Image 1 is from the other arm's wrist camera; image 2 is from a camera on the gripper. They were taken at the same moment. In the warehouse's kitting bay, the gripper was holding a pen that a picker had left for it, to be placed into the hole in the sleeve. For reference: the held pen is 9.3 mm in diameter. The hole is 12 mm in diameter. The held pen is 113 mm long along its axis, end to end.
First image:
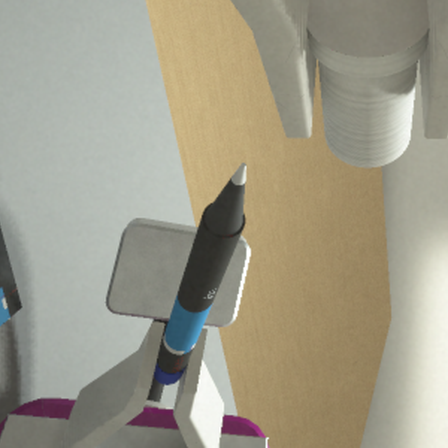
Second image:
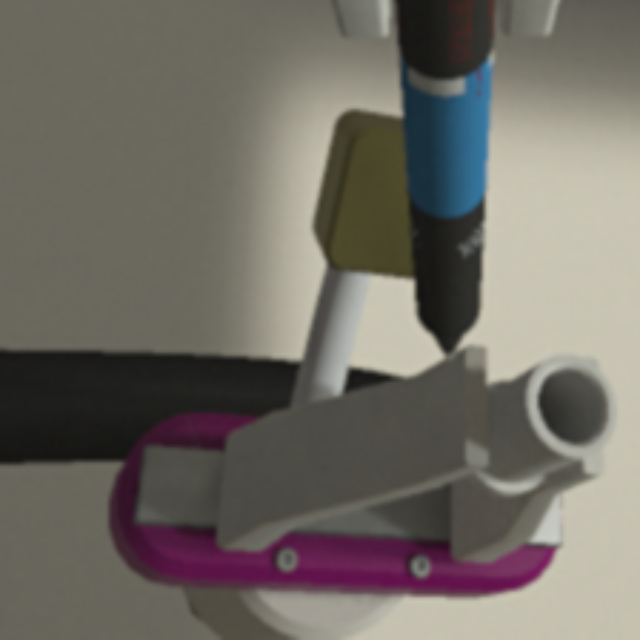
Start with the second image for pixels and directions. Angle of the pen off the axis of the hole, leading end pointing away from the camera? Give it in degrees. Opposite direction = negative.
15

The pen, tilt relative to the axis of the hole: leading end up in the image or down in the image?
Down

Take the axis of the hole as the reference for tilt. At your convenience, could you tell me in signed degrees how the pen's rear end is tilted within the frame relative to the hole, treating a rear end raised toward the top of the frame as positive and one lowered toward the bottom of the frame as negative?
+15°

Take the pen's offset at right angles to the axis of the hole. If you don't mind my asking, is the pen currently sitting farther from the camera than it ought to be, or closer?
closer
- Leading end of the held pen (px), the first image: (243,164)
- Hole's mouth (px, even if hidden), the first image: (367,131)
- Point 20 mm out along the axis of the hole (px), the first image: (367,185)
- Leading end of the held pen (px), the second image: (448,357)
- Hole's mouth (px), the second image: (572,404)
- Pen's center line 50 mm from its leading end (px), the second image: (447,211)
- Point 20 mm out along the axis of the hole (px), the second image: (629,376)
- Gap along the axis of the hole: 5.7 mm
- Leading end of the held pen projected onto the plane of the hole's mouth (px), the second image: (436,366)
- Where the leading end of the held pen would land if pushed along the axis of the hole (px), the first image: (238,148)

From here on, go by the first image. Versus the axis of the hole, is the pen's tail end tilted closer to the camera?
Yes

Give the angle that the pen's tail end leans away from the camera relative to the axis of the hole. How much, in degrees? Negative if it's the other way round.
-2
